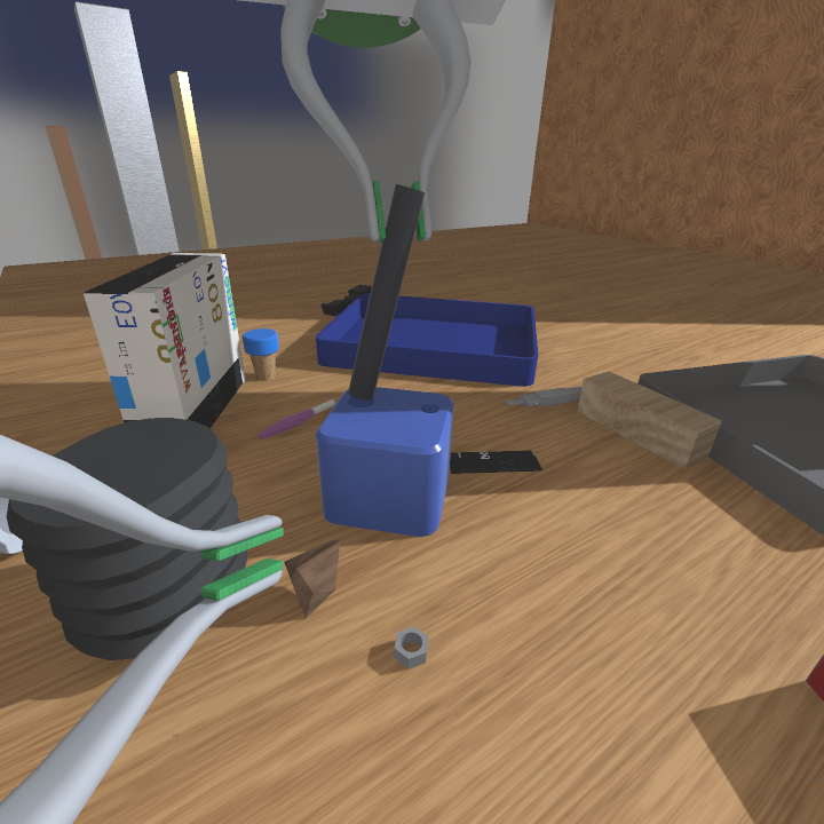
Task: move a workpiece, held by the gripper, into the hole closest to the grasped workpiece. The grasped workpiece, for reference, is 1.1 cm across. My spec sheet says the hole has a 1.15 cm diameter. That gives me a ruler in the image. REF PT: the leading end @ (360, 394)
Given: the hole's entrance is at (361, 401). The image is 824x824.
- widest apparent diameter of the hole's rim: 27 px
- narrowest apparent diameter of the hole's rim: 12 px
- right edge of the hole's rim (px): (374, 400)
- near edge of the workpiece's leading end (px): (361, 399)
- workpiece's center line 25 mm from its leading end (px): (374, 338)
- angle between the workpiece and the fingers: 32°
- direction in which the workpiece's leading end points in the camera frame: [-0.26, 0.88, 0.39]
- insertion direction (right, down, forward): [-0.02, 0.87, 0.48]
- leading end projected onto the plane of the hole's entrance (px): (361, 401)
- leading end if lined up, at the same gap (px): (361, 394)
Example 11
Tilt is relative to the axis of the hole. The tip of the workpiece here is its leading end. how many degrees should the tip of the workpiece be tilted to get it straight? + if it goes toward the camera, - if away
-4°
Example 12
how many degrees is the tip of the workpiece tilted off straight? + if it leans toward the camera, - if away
+4°
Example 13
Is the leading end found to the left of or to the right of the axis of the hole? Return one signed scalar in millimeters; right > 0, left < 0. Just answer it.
0
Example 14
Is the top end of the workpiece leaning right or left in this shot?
Right.
